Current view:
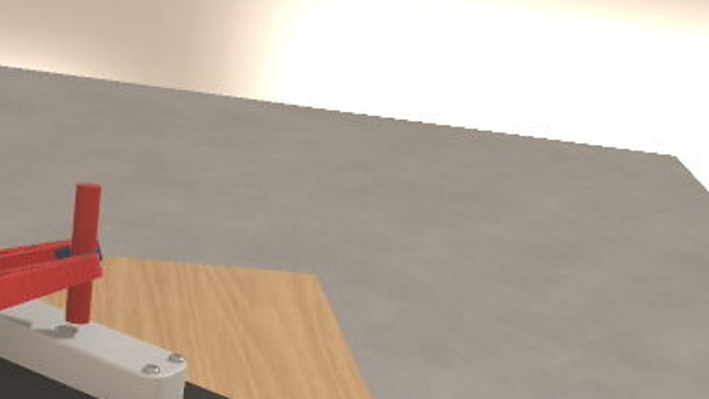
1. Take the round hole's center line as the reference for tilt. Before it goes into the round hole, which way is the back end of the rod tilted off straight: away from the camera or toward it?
The back end is tilted 8° away from the camera.
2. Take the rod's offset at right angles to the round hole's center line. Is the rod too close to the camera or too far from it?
Too close
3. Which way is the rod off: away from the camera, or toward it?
toward
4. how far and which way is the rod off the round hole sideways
4 mm right
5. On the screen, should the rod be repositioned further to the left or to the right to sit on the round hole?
It should be repositioned further to the left.
